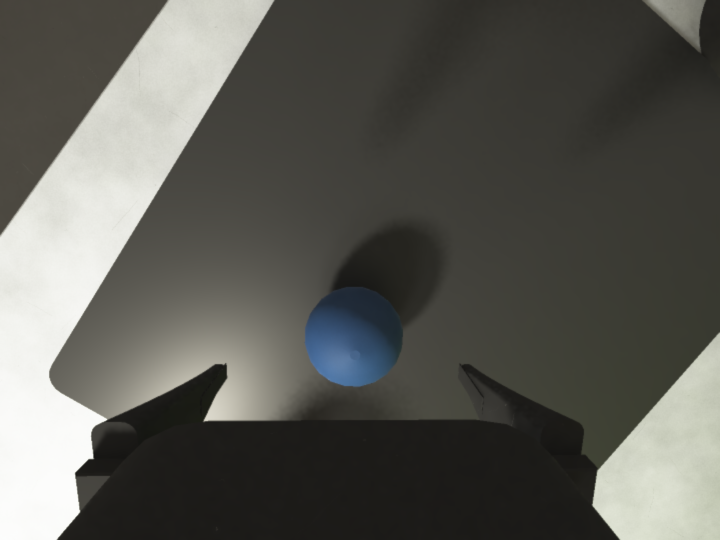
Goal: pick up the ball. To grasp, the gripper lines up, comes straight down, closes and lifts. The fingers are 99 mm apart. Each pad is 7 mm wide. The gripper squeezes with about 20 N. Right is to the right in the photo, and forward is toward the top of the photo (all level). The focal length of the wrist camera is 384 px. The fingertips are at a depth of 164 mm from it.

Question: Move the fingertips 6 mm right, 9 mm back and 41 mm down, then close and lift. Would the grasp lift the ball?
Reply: No.

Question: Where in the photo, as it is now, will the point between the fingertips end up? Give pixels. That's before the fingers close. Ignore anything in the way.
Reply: [355, 353]

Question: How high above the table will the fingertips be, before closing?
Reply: 68 mm

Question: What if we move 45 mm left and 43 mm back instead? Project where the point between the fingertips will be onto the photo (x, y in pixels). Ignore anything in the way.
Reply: [242, 463]

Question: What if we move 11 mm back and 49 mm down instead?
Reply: [344, 350]

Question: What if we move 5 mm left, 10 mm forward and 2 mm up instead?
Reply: [332, 351]

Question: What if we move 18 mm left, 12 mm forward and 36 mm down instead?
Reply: [308, 319]

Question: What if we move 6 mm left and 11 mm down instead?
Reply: [330, 360]

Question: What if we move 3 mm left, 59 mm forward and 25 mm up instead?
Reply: [333, 239]

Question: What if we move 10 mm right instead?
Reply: [367, 370]

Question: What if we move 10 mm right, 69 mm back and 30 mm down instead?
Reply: [363, 466]
